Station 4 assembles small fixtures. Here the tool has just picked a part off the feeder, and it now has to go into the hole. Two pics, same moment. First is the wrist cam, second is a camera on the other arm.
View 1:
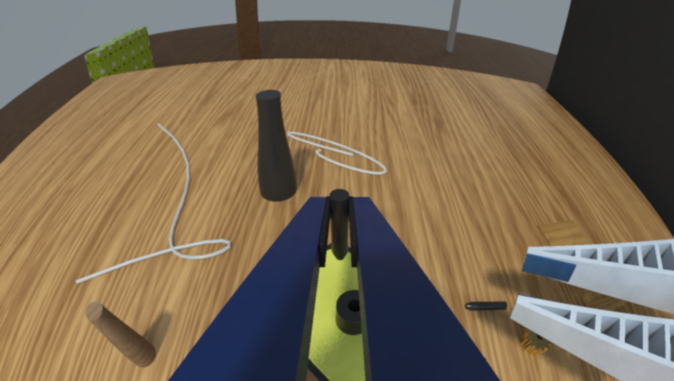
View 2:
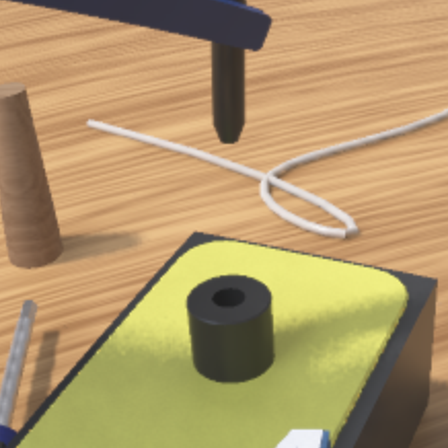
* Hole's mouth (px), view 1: (355, 305)
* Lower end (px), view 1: (340, 256)
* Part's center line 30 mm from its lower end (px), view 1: (339, 203)
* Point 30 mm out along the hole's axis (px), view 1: (359, 272)
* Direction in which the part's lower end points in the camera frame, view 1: [0.00, 0.78, 0.63]
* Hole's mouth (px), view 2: (228, 297)
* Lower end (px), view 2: (229, 140)
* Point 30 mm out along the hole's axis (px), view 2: (220, 177)
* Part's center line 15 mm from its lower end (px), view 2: (228, 73)
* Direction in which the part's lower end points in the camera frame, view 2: [-0.07, 0.81, 0.59]
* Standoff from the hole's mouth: 33.6 mm
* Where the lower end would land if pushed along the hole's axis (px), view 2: (237, 272)
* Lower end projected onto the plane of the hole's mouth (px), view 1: (338, 295)
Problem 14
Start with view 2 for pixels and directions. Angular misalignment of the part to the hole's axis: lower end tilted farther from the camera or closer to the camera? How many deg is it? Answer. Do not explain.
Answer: Closer, 3 deg
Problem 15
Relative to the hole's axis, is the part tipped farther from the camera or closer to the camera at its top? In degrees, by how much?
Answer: Farther, 3 deg
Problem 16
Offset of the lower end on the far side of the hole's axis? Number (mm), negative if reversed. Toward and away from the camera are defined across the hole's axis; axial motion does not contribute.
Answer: 10.0
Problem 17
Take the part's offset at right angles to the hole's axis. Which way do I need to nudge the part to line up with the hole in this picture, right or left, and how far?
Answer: Left, 2.4 mm
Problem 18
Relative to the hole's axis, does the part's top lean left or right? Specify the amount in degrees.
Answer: Right, 2 deg
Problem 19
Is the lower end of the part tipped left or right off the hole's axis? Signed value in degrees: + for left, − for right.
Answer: 2
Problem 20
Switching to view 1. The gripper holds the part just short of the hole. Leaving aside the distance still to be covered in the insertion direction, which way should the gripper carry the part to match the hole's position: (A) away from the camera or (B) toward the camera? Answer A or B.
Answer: B
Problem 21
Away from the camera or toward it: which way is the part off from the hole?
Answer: away
